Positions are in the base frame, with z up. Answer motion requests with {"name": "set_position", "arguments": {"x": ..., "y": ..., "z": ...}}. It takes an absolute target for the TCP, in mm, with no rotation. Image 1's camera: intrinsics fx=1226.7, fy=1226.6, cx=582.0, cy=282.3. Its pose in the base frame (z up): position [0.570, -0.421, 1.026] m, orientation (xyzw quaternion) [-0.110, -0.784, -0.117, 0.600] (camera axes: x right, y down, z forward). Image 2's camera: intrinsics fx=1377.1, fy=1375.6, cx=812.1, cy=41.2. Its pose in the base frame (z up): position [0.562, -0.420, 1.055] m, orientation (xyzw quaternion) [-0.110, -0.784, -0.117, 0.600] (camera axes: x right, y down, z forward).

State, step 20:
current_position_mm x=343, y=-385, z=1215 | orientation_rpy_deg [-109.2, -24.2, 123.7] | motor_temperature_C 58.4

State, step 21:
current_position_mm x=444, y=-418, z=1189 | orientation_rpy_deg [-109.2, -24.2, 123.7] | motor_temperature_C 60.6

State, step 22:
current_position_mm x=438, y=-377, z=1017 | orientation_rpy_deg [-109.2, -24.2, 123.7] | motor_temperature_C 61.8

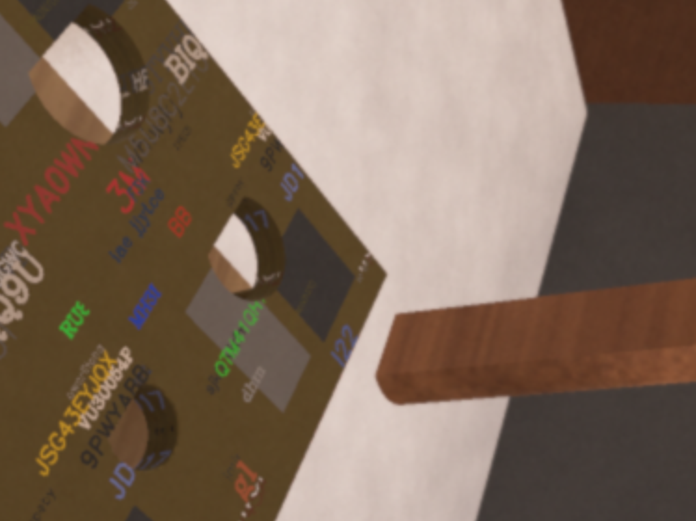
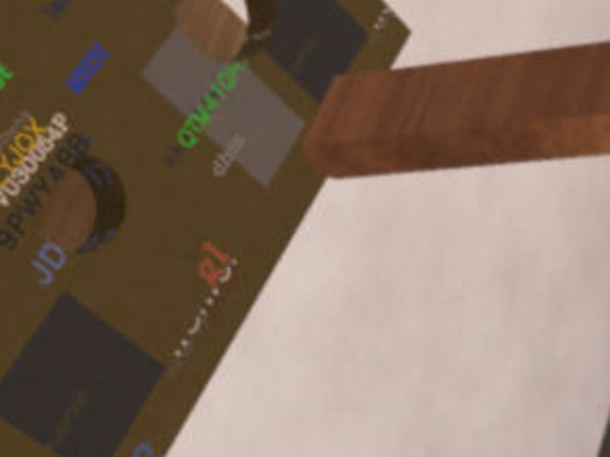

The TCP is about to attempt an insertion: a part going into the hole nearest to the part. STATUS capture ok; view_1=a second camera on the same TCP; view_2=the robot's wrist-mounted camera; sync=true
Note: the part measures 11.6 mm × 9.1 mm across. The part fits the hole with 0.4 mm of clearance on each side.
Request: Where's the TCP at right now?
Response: x=438, y=-377, z=1017

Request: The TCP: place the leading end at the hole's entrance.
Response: {"name": "set_position", "arguments": {"x": 434, "y": -363, "z": 976}}

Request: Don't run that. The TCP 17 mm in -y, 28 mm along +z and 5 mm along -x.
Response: {"name": "set_position", "arguments": {"x": 433, "y": -394, "z": 1045}}

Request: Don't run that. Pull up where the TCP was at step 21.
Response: x=444, y=-418, z=1189
